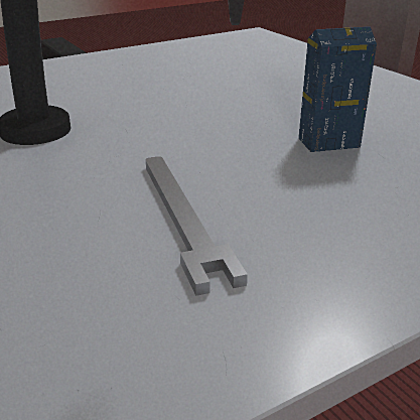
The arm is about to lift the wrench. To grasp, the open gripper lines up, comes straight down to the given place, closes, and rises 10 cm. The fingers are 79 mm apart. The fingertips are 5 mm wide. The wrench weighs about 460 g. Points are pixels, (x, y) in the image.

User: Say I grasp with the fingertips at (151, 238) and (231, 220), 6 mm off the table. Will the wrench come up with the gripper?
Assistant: Yes
